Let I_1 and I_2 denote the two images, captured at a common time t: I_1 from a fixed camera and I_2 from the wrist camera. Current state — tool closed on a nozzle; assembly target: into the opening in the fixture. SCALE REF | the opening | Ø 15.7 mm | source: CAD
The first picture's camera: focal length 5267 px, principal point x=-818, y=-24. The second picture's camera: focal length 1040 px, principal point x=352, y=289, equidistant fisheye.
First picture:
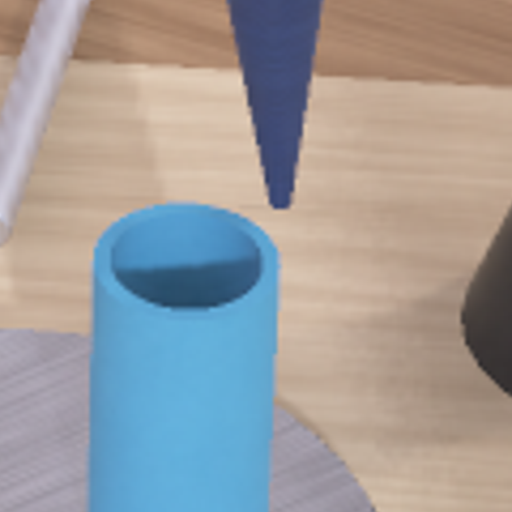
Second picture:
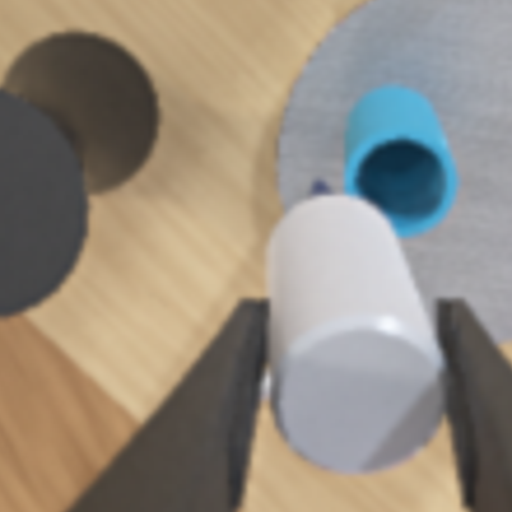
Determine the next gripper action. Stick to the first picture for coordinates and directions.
Swing the nozzle's tail end 3° right and 4° farther from the camera, pivoting on its leading end. Move the nozzle 9 mm left and 10 mm closer to the camera. Then slide it straight in.

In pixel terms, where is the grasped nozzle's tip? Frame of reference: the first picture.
x=280, y=202

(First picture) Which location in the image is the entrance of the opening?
x=186, y=261

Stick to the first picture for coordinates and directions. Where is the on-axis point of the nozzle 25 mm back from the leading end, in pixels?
x=275, y=21

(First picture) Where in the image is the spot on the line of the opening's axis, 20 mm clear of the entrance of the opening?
x=191, y=109

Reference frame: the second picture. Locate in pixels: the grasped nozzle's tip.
x=318, y=185

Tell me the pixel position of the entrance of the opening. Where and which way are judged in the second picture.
x=401, y=183

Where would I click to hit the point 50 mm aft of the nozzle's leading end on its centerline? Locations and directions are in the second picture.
x=340, y=294

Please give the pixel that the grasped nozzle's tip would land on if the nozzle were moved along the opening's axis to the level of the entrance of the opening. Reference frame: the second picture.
x=318, y=185

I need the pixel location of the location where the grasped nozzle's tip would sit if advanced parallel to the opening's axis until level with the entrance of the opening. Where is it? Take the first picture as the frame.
x=280, y=203
